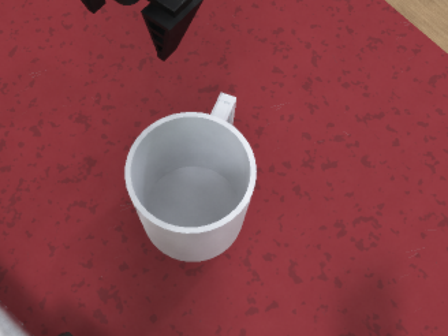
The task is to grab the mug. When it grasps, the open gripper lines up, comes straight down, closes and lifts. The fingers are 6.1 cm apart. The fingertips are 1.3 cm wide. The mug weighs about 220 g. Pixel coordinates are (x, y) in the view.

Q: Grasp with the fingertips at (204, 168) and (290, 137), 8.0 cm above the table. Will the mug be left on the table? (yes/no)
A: no
